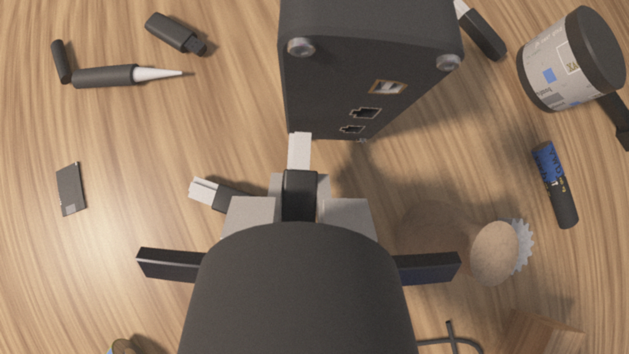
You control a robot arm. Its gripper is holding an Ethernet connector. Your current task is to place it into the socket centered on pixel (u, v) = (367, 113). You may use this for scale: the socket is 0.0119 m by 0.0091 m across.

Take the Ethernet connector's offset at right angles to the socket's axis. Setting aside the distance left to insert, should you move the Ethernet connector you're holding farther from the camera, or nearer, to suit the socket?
Nearer
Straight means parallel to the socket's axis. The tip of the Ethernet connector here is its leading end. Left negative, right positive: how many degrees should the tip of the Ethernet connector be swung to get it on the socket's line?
-2°
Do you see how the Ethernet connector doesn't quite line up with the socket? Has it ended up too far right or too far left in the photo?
It's ended up too far left.
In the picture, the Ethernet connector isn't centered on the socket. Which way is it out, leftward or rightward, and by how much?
Leftward, 25 mm
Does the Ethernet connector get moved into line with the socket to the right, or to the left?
right
